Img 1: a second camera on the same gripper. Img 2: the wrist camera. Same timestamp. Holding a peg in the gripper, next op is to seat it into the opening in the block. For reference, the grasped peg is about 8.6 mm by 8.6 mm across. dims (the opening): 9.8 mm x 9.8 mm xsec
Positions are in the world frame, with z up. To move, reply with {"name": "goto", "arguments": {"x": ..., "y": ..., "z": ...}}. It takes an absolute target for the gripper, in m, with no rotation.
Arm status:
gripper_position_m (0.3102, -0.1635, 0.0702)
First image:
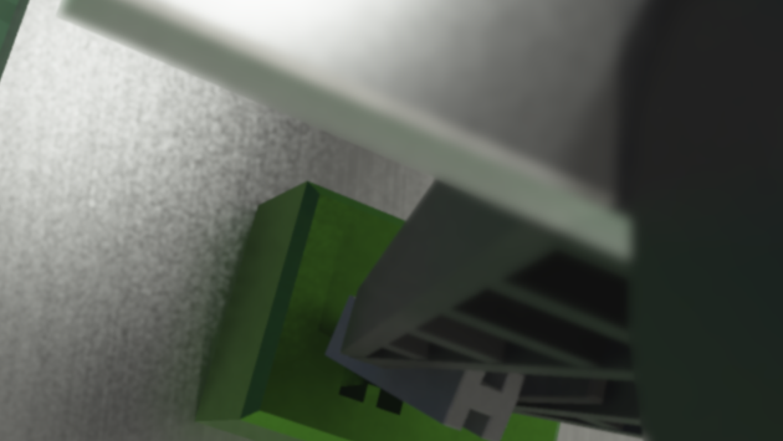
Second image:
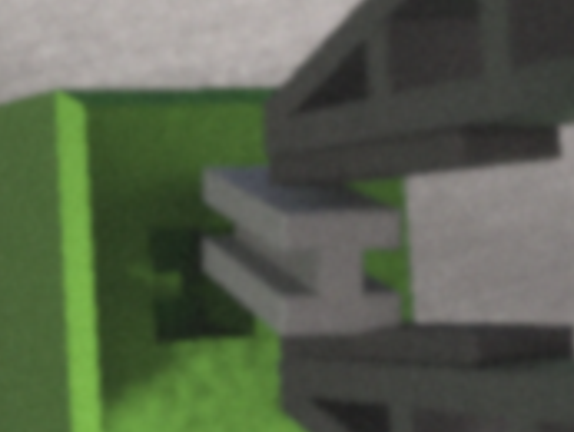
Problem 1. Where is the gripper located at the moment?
(0.3102, -0.1635, 0.0702)
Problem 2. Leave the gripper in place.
{"name": "goto", "arguments": {"x": 0.3102, "y": -0.1635, "z": 0.0702}}
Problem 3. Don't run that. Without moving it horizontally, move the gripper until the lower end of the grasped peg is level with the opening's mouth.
{"name": "goto", "arguments": {"x": 0.3102, "y": -0.1635, "z": 0.0667}}
